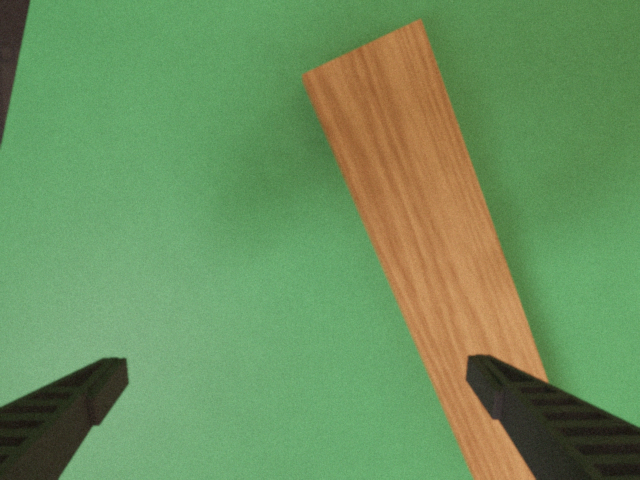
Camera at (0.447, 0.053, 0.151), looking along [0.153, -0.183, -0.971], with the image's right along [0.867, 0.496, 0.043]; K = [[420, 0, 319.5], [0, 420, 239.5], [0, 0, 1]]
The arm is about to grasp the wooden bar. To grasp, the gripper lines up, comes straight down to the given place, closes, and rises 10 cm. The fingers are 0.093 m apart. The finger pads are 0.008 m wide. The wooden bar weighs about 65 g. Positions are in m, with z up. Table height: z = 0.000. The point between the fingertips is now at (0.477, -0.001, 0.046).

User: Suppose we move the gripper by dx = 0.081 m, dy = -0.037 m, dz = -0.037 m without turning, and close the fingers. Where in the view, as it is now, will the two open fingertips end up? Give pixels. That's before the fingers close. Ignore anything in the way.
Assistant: (316, 479) and (541, 474)

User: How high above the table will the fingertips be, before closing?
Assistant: 0.009 m

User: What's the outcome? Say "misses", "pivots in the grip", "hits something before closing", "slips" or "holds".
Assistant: slips

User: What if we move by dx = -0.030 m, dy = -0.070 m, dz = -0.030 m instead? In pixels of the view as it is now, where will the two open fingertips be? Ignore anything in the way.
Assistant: (3, 444) and (263, 439)

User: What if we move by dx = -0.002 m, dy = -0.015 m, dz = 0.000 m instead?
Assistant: (100, 409) and (431, 404)

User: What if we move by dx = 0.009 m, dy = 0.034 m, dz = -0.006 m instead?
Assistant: (219, 275) and (551, 275)

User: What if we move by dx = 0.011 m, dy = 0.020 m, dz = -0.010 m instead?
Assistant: (204, 313) and (517, 312)
